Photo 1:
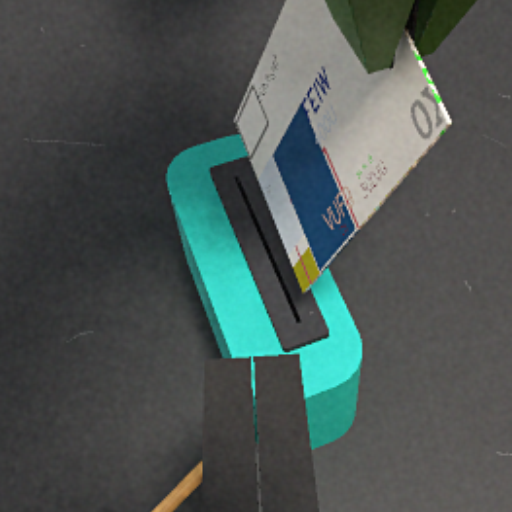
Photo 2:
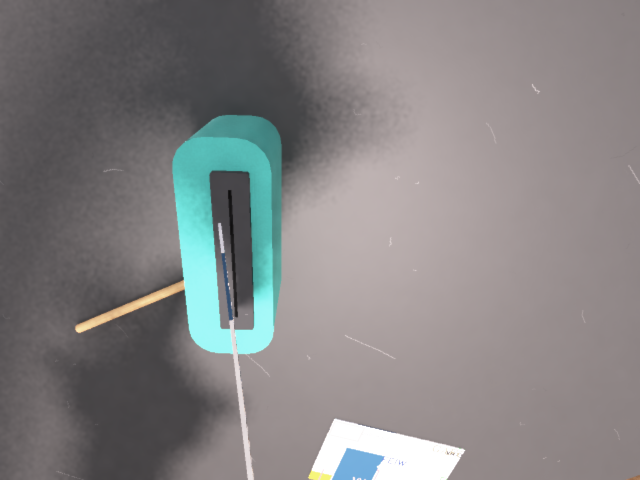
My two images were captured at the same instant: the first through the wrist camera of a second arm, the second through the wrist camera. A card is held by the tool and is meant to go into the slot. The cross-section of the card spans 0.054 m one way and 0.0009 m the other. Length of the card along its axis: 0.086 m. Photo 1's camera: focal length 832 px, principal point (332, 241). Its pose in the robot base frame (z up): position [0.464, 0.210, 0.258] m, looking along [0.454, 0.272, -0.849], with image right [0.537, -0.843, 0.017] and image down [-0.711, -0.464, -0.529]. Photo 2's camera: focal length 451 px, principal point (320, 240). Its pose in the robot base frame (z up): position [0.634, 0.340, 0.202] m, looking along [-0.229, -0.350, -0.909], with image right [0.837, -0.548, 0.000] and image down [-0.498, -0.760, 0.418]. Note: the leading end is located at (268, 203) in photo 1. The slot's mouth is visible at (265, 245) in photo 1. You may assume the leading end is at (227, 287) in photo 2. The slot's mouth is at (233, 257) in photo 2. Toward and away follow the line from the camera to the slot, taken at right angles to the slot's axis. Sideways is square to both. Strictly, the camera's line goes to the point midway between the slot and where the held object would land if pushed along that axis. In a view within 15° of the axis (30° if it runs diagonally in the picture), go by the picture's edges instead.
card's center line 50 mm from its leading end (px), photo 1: (328, 104)
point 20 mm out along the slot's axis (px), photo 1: (262, 207)
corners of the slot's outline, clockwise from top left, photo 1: (234, 179), (239, 178), (300, 318), (295, 320)
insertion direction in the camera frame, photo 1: [-0.02, 0.53, 0.85]
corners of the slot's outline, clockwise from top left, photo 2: (227, 192), (231, 192), (237, 315), (234, 315)
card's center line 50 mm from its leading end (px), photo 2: (244, 420)
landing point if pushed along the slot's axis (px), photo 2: (238, 258)
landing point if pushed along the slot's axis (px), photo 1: (272, 244)
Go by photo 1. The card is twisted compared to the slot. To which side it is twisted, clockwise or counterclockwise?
Counterclockwise
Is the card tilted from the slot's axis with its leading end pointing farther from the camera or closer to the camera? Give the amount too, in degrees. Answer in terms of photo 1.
farther, 9°
